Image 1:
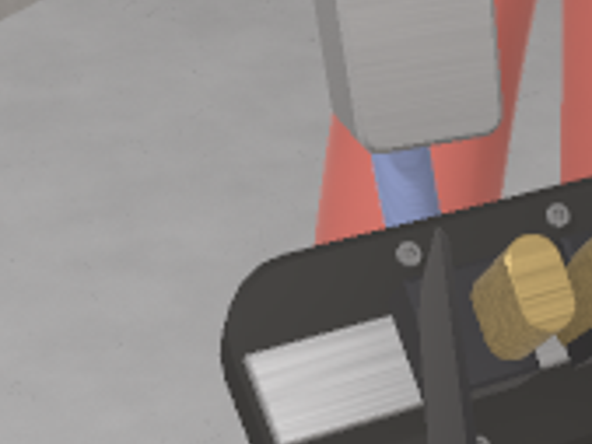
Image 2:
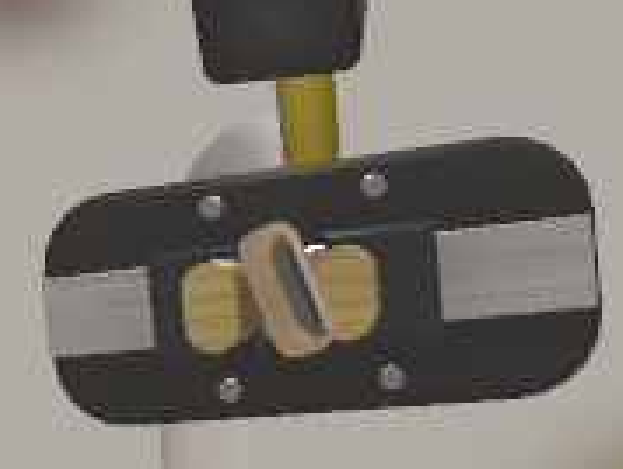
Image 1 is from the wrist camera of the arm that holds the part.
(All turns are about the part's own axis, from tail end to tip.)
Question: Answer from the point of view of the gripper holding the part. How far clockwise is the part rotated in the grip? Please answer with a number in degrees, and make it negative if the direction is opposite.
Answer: 16

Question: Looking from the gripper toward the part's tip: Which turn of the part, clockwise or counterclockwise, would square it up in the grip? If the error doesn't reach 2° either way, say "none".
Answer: Counterclockwise

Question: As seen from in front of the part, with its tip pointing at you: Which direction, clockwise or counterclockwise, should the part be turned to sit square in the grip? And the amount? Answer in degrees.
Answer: Clockwise, 16°
